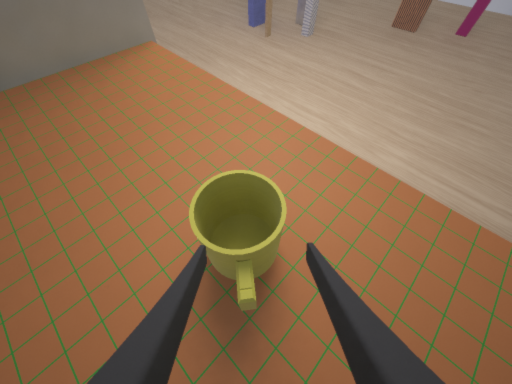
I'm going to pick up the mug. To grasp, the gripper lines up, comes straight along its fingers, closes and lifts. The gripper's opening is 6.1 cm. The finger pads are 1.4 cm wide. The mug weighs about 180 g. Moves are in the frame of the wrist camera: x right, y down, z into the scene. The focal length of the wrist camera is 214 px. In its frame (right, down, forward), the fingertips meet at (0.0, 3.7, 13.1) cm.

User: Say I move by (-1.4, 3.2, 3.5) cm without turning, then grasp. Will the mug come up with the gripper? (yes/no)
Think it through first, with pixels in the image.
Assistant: Open fingertips: (198, 281) and (277, 279)
Their height above the table: 4.4 cm
Way in: clear.
The fingers overlap it by 2.6 cm from their tips.
Width at the pads: 1.1 cm
Once gripped, the pads press on it head-on.
Weight: about 180 g
Center of mass: (241, 236)
The pads can hold that.
Answer: yes

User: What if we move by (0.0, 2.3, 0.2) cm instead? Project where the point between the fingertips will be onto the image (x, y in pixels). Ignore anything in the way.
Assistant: (256, 288)

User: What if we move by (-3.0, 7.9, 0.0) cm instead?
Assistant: (207, 381)

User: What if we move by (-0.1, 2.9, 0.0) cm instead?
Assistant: (254, 299)
